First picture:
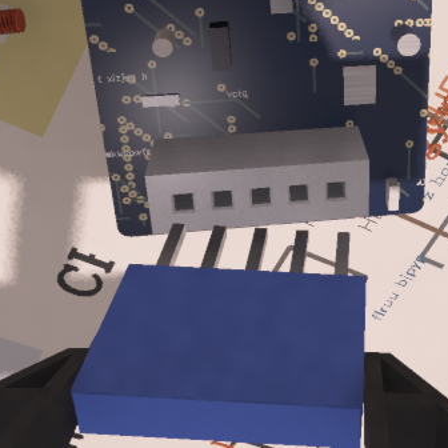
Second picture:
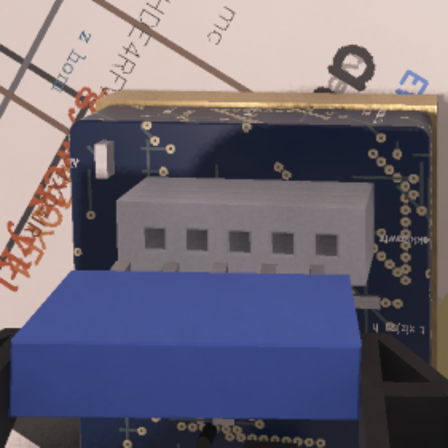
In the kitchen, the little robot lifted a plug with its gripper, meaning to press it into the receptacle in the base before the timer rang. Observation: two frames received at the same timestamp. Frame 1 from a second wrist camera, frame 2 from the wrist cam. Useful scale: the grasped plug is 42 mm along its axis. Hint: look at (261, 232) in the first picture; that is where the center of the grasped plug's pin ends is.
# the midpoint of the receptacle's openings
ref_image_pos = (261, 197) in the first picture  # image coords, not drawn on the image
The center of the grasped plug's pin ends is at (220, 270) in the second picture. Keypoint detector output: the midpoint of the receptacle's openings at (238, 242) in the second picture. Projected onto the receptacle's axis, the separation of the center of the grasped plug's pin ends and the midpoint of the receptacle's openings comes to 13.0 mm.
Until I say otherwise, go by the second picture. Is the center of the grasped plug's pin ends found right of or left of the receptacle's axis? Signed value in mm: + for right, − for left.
0.2
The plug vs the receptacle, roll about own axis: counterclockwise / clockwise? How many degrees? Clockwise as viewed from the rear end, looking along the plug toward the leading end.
2° clockwise
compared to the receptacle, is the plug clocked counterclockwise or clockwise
clockwise
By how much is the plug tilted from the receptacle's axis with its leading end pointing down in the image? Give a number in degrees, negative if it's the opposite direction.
4
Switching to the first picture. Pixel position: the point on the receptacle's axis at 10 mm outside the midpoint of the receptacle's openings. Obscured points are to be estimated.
(262, 223)
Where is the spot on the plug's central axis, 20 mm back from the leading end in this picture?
(243, 308)
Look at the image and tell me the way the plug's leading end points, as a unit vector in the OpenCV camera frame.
[0.04, -0.46, 0.89]
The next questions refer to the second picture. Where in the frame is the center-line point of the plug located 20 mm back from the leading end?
(207, 313)
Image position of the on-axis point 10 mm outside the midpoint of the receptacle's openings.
(224, 263)
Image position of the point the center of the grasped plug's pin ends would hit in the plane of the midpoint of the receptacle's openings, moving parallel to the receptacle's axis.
(239, 242)
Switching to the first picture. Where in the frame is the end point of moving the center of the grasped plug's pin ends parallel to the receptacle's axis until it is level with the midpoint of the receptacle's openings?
(260, 197)
